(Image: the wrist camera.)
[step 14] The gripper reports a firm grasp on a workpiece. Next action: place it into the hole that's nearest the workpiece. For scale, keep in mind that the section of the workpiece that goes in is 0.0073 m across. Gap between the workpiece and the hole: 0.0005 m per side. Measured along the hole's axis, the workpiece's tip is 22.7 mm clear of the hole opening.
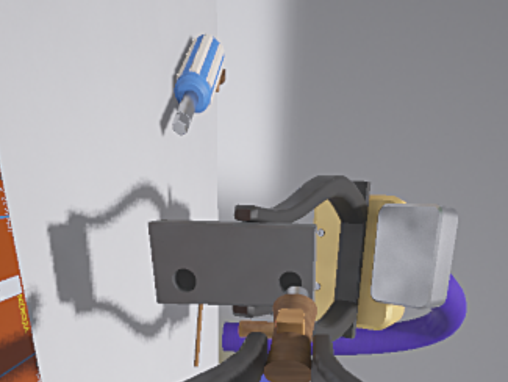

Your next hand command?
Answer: Swing the workpiece's tail end 4° right and 33° up in the image, pivoting on its leading end. Move the workpiece 3.1 mm left and 0.9 mm down in the image. Then push it straight in.

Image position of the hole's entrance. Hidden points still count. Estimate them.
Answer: (290, 283)

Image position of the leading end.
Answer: (296, 294)

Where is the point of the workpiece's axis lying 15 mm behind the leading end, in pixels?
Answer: (292, 332)

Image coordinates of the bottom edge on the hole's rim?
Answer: (290, 295)

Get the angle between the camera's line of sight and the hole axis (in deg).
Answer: 11

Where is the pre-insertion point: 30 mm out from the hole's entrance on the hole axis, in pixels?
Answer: (285, 303)

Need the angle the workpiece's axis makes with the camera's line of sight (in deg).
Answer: 46

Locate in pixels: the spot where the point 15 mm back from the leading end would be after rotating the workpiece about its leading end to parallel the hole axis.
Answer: (295, 306)

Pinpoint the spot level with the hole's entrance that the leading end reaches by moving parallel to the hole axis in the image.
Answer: (298, 280)
